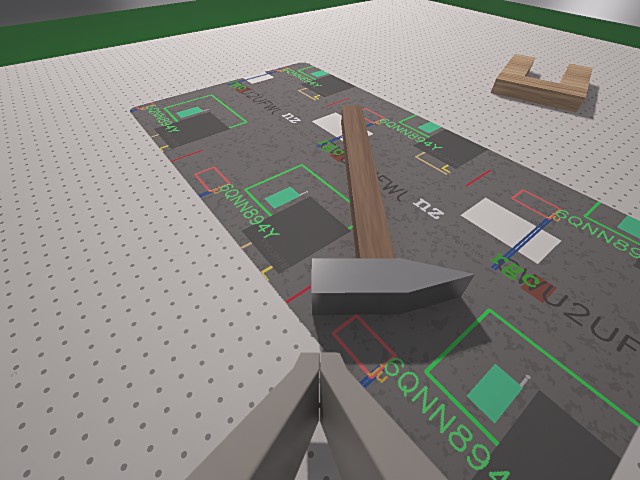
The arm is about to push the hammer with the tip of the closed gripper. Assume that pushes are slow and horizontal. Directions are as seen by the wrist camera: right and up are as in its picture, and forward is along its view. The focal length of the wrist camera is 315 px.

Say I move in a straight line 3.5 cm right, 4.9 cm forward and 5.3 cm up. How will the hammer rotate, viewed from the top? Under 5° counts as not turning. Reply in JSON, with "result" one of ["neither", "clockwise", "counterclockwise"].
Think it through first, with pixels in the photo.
The push goes from (319, 376) to (376, 255).
In the photo, it goes mostly up.
The center of mass is at (372, 265). Projected to the push's height, it's at (373, 258).
The push's line passes through the center of mass.
Pushing up, through the center of mass, slides it with almost no turn.
Answer: {"result": "neither"}
